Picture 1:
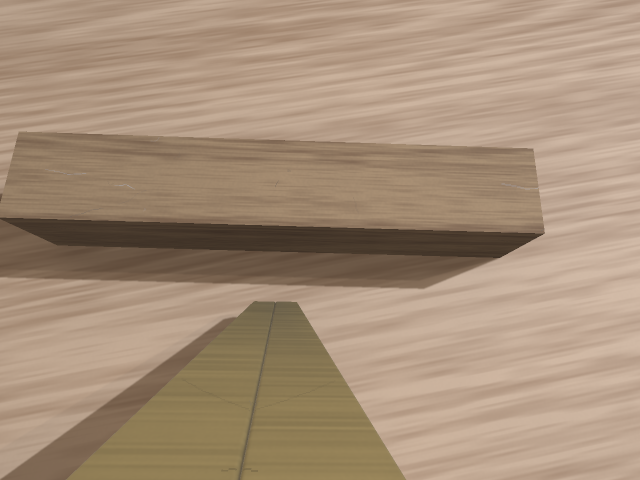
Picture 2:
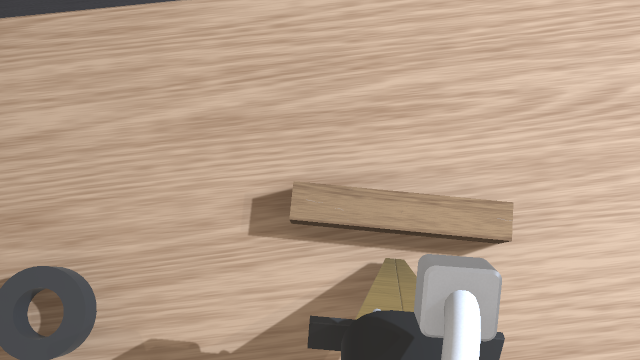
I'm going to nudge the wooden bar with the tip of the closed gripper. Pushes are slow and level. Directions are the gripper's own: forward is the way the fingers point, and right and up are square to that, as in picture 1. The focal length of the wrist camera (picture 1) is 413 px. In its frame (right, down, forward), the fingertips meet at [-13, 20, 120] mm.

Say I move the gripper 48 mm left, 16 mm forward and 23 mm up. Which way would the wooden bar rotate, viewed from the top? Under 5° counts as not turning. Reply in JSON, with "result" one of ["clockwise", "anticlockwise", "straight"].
{"result": "clockwise"}
